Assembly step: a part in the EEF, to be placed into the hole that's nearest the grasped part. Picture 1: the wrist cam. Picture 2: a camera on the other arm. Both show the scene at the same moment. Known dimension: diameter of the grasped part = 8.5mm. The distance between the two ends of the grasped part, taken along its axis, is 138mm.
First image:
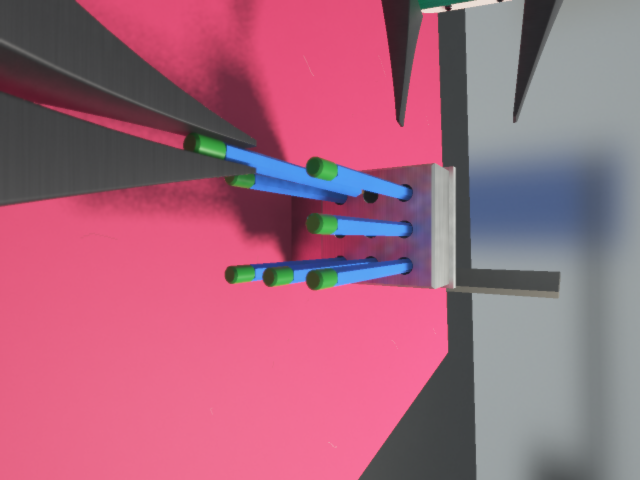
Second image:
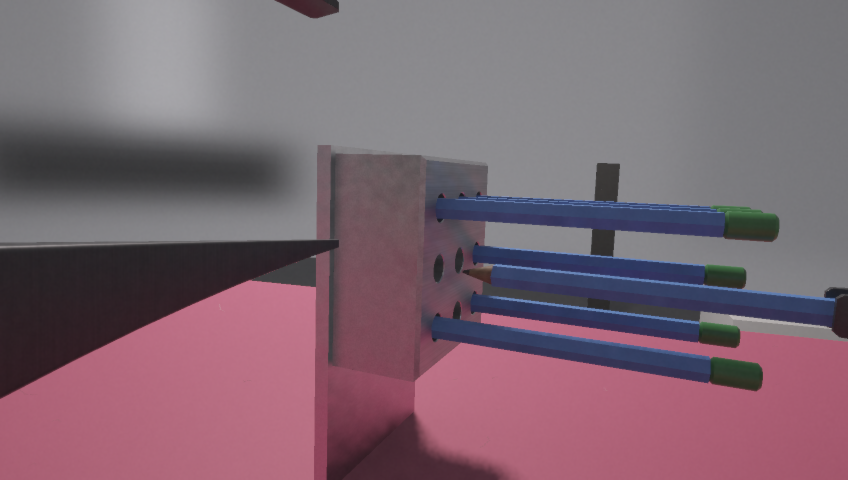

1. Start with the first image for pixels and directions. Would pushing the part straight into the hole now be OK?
Yes. It's lined up and straight, so guide it straight in.
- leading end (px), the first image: (364, 192)
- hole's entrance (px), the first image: (370, 195)
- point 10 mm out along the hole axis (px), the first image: (364, 193)
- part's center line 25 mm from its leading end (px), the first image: (345, 187)
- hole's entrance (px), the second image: (439, 268)
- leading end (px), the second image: (462, 271)
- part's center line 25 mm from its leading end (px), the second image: (530, 279)
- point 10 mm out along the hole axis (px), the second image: (464, 271)
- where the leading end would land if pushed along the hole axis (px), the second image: (438, 269)
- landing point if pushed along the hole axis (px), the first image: (370, 193)
